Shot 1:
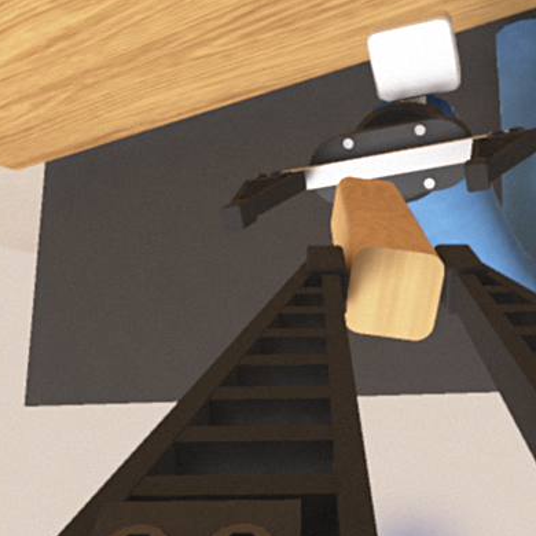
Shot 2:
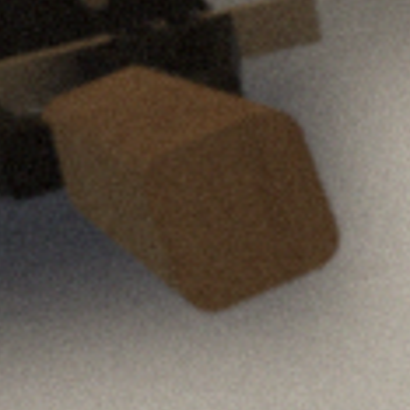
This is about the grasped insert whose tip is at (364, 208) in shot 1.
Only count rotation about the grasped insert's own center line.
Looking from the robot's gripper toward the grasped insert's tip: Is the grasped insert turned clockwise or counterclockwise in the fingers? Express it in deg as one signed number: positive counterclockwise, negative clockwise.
-9
